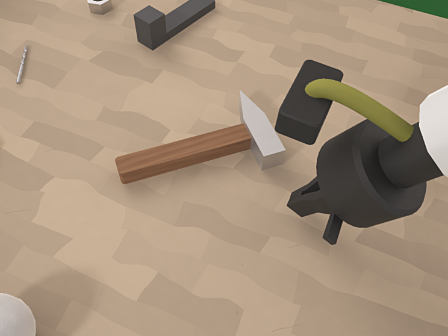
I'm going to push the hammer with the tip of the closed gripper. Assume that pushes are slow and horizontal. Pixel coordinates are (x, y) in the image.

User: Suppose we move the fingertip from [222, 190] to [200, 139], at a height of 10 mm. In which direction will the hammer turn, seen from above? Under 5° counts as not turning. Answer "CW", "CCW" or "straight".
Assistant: CW
